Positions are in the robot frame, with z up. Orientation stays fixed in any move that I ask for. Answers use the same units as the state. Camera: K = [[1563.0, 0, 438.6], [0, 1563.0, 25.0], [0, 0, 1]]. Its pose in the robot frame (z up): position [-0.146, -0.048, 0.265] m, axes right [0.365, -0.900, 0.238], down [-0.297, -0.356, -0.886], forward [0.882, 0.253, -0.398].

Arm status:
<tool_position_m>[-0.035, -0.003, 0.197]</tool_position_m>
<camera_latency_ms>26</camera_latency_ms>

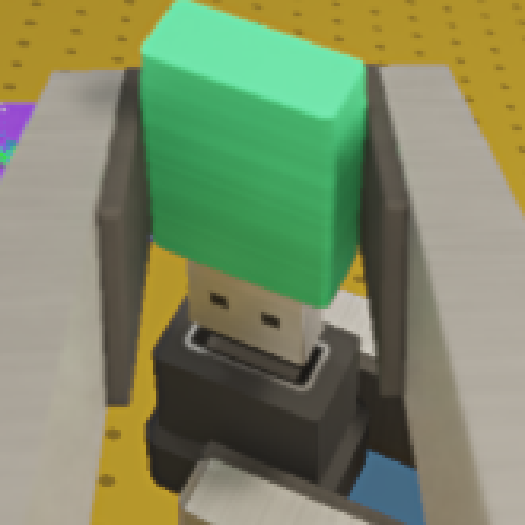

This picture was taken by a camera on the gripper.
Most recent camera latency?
26 ms

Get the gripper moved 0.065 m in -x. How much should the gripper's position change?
[-0.065, 0.000, 0.000]

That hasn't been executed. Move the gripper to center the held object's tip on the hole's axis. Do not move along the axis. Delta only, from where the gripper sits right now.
[0.000, 0.000, 0.000]
